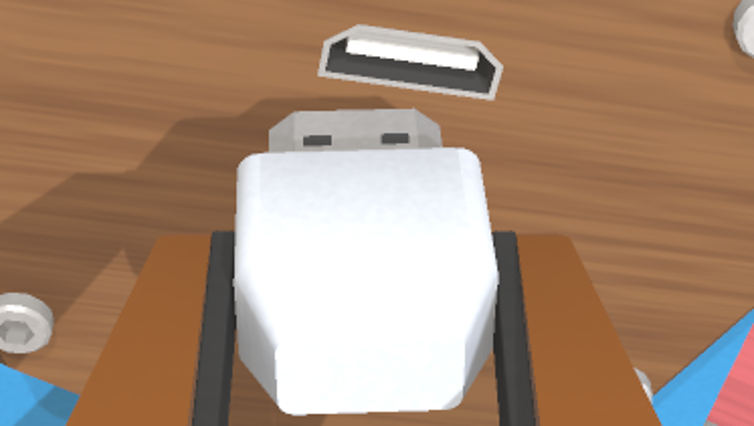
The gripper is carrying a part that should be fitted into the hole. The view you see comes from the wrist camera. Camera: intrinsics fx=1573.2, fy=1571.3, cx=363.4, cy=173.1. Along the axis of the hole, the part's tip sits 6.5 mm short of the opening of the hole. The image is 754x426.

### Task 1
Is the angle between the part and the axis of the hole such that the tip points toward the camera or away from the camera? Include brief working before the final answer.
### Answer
If it were straight, the part would be seen about 40° from end-on
It's seen about 37° from end-on
Its rear end leans 40 - 37 = 3° toward the camera, so its tip points away from the camera
So: Away
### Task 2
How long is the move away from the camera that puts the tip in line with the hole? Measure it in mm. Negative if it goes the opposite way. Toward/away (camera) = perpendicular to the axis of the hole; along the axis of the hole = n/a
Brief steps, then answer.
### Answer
Tip at [354, 130], hole at [412, 60]
Gap along the axis ≈ 6.5 mm
Pushed straight in, it lands at [354, 82]
Its miss has a component of 20.2 px away from the camera
Scale that way ≈ 9.35 px/mm
Offset = 20.2 / 9.35 = 2.2 mm
So: -2.2
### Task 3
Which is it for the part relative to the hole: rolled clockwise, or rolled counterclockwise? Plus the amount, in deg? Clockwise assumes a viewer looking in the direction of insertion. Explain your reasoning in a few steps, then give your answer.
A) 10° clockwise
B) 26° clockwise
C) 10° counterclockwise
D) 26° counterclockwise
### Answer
Across its tip, its midline runs from [269, 132] to [439, 128]
Matched to the hole, that would run from [270, 120] to [437, 139]
So it's rolled about 10° counterclockwise
So: C
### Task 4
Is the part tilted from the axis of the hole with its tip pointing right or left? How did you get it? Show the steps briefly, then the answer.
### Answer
Tip at [354, 130]
20 mm back along its center line: [365, 295]
If it were straight, that would be at [353, 304]
The difference has a component of 12.3 px right
At about 13.76 px/mm, that's 12.3 / 13.76 = 0.9 mm
Its rear end leans asin(0.9 / 20) = 3° that way, so its tip points left
So: Left
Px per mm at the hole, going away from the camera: 9.4
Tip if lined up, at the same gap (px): [414, 108]
